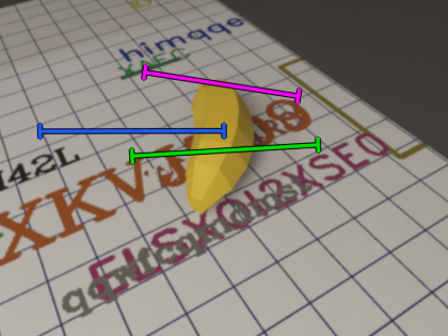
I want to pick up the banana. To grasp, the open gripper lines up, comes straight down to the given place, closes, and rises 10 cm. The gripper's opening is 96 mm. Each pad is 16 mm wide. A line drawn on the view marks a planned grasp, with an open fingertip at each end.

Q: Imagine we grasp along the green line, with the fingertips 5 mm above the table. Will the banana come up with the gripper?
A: Yes.
